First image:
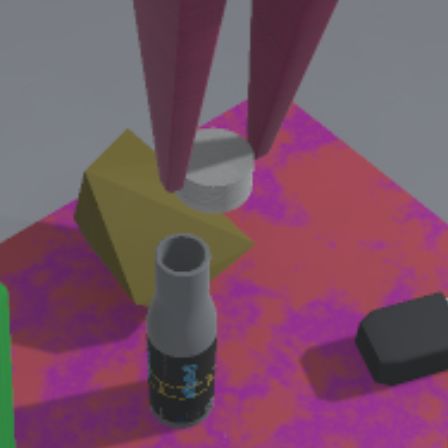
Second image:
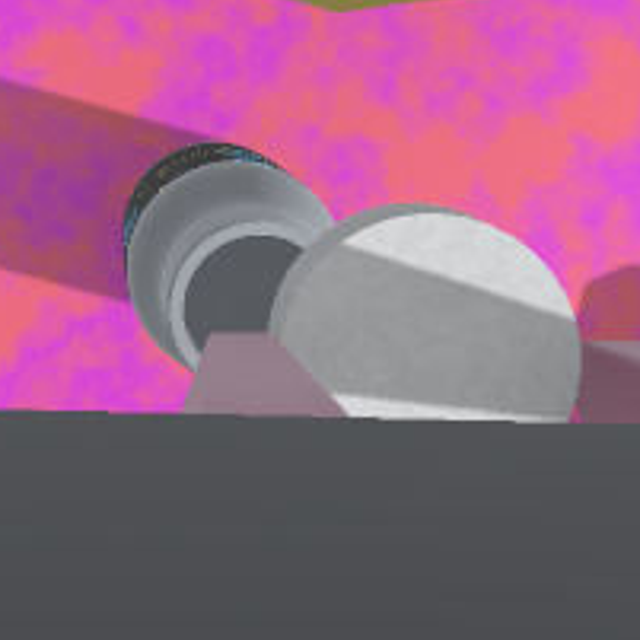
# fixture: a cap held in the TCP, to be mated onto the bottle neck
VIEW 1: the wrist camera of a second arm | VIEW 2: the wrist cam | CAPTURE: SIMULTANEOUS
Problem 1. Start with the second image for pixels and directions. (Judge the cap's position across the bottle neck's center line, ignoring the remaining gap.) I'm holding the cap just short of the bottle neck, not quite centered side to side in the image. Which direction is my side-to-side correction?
Leftward.
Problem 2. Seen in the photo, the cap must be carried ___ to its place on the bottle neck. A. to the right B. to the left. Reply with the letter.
B
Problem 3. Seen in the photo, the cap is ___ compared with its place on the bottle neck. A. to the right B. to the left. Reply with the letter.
A
